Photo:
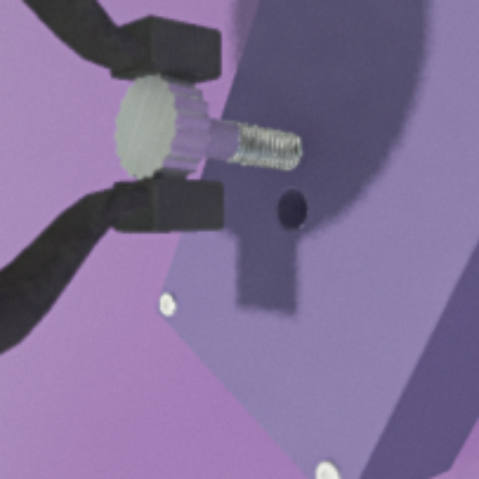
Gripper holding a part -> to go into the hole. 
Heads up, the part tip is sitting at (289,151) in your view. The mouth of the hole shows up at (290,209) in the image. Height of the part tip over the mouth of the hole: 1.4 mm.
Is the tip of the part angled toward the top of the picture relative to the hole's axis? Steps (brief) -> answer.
Tip at (289,151)
30 mm back along its center line: (178,132)
If it were straight, that would be at (177,139)
The difference has a component of 7.3 px toward the top of the picture
At about 5.38 px/mm, that's 7.3 / 5.38 = 1.4 mm
Its rear end leans asin(1.4 / 30) = 3° that way, so its tip points toward the bottom of the picture
Answer: no
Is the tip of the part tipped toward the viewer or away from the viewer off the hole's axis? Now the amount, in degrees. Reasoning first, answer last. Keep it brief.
If it were straight, the part would be seen about 45° from end-on
It's seen about 44° from end-on
Its rear end leans 45 - 44 = 1° toward the viewer, so its tip points away from the viewer
Answer: away, 1°
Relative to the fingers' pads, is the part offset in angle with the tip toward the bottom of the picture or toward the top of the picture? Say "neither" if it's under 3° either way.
down
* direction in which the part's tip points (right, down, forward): [0.73, 0.07, 0.68]
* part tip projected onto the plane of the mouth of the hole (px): (293,152)
